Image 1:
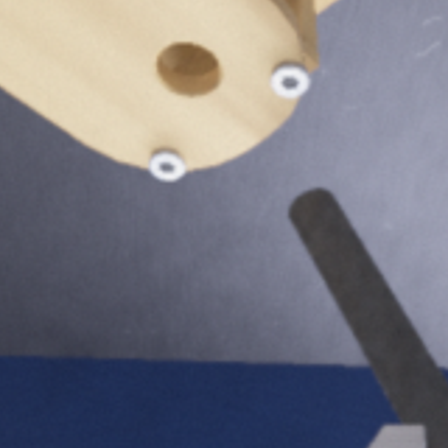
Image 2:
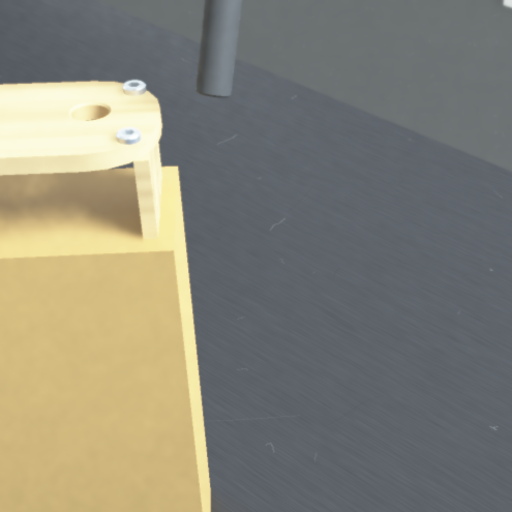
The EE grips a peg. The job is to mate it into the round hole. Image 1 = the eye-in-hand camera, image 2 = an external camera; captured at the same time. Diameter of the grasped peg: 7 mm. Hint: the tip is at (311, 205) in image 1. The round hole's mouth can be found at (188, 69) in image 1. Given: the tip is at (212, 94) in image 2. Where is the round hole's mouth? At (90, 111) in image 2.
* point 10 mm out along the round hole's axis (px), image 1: (183, 124)
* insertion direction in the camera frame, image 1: [-0.13, -0.77, 0.62]
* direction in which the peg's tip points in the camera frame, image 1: [-0.46, -0.68, 0.57]
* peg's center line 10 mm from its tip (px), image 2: (218, 42)
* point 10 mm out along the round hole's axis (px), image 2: (82, 63)
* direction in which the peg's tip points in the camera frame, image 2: [-0.16, 0.91, 0.38]
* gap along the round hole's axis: 3.6 mm
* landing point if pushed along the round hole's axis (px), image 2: (214, 111)
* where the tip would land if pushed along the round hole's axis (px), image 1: (310, 187)
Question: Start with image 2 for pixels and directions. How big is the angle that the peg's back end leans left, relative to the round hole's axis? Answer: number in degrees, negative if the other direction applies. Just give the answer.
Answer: -11.8
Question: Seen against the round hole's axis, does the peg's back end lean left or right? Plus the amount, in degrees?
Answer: 11.8 deg right
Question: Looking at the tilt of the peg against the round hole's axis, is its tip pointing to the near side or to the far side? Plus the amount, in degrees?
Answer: 15.9 deg to the near side
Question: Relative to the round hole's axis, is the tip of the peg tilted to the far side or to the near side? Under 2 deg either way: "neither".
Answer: near side
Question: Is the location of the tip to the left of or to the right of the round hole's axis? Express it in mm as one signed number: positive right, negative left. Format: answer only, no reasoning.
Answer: 24.6
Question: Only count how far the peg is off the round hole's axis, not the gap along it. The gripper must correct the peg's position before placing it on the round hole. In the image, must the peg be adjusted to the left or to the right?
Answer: To the left
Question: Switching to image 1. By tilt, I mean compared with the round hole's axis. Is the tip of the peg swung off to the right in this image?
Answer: No.
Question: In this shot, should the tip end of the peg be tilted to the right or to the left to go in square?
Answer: It should be tilted to the right.
